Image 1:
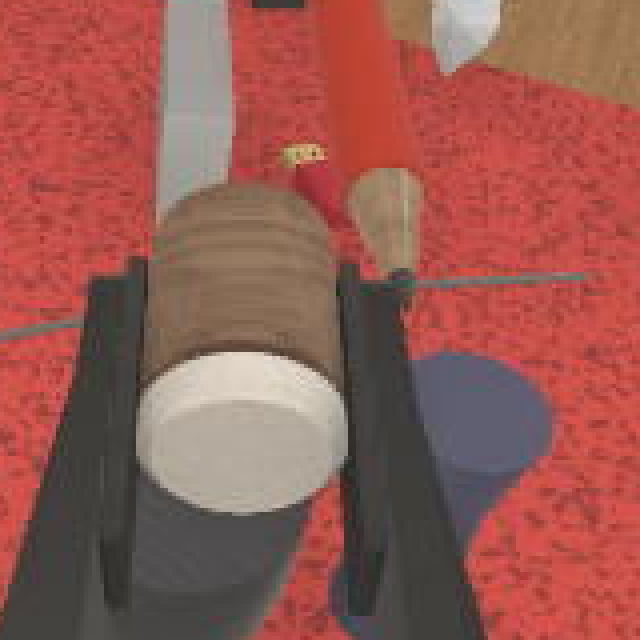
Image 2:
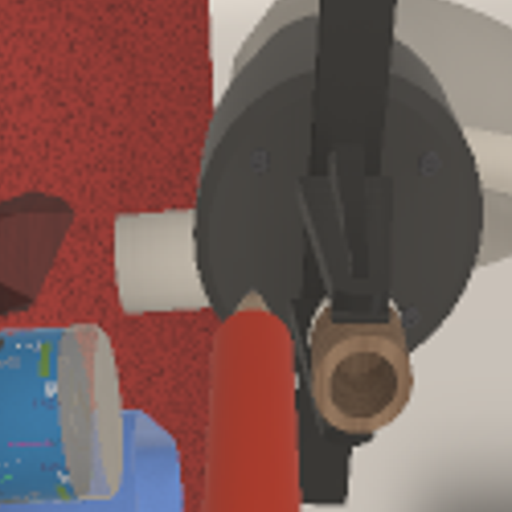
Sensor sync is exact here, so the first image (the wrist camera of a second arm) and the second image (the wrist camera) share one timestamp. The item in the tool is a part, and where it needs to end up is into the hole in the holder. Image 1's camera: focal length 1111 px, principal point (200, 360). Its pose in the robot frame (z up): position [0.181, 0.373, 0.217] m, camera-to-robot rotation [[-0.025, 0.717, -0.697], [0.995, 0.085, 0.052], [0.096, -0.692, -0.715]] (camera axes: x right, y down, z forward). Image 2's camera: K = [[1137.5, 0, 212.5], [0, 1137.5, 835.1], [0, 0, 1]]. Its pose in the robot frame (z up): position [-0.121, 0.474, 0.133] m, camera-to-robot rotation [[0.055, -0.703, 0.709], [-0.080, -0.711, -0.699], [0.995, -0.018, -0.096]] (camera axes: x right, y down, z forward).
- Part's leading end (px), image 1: (406, 308)
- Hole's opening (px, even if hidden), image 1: (241, 253)
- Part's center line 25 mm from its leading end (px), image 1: (381, 183)
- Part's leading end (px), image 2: (252, 291)
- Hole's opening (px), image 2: (363, 385)
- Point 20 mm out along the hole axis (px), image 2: (369, 433)
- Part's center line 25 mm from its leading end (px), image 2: (252, 359)
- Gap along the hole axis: 14.6 mm
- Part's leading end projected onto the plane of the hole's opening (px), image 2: (253, 261)
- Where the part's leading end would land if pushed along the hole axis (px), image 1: (419, 394)
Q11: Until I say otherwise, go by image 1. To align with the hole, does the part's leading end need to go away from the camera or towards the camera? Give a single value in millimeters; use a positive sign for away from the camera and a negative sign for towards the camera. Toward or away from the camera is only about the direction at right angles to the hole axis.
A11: -24.5
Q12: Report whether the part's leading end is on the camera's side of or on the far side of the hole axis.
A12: Far side
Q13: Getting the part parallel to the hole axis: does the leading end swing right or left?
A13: Left
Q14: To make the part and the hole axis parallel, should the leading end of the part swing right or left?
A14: Left
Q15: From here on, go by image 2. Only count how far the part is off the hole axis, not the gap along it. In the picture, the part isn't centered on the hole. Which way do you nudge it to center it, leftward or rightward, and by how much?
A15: Rightward, 18.2 mm
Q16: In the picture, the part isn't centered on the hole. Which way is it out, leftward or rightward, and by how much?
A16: Leftward, 18.2 mm
